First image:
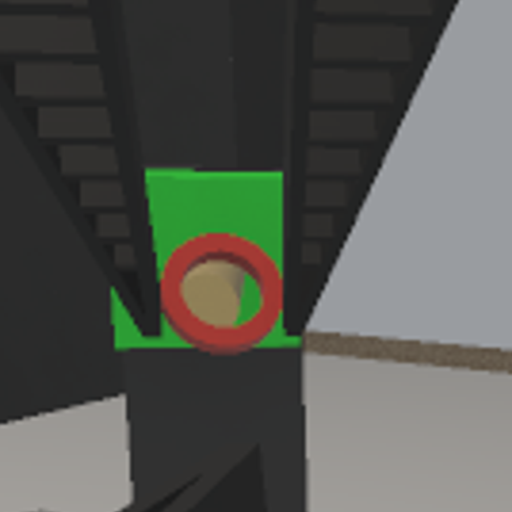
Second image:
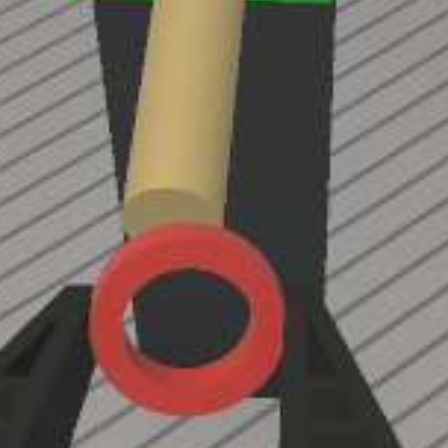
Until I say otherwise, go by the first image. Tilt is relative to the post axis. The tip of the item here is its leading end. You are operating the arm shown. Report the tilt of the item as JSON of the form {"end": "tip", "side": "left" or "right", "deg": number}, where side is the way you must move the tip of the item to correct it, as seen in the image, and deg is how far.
{"end": "tip", "side": "right", "deg": 9}

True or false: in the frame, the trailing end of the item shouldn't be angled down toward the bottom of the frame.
False

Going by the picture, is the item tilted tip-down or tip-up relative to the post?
tip-down

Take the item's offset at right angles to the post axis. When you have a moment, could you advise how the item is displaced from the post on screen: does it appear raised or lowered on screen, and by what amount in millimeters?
Raised, 3.1 mm

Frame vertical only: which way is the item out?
Toward the top

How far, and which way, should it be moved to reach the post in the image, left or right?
3.2 mm left
